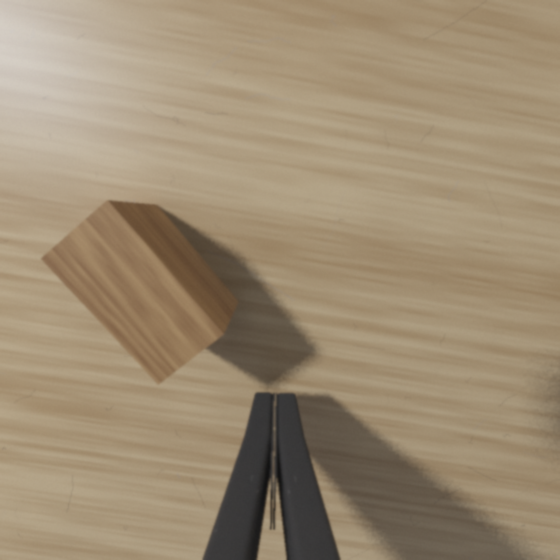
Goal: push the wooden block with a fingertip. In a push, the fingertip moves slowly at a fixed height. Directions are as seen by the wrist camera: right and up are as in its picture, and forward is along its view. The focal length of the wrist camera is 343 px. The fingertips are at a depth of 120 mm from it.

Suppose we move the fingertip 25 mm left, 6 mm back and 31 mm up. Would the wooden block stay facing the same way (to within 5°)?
Yes.
